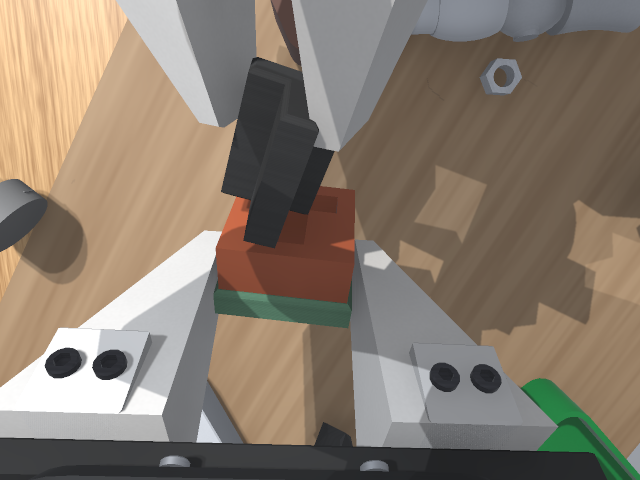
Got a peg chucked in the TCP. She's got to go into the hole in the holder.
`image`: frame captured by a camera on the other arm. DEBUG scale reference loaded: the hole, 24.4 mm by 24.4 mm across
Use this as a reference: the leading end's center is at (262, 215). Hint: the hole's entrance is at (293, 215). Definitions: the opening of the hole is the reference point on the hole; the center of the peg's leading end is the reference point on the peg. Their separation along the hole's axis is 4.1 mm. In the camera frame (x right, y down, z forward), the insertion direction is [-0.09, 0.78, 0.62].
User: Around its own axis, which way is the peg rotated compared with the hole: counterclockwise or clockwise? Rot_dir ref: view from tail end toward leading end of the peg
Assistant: Counterclockwise

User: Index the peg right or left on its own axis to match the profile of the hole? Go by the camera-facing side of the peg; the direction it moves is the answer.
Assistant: Left

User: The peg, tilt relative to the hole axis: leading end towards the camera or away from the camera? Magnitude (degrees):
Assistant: Away, 5°

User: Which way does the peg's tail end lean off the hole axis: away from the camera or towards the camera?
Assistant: Towards

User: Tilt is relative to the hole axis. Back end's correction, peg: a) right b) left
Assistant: b

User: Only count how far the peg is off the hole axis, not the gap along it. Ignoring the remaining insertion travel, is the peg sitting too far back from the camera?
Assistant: No.

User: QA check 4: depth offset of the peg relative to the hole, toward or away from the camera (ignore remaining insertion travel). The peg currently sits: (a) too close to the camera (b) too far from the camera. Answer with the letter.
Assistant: a

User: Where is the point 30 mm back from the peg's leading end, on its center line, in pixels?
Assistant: (296, 115)

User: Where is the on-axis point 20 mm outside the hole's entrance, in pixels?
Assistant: (297, 151)

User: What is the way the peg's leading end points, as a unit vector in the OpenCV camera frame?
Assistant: [-0.32, 0.69, 0.65]

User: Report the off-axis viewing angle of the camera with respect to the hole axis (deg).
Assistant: 54°

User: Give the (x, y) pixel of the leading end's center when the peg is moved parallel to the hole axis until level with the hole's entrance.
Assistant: (262, 228)

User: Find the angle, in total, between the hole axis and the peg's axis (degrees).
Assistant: 14°
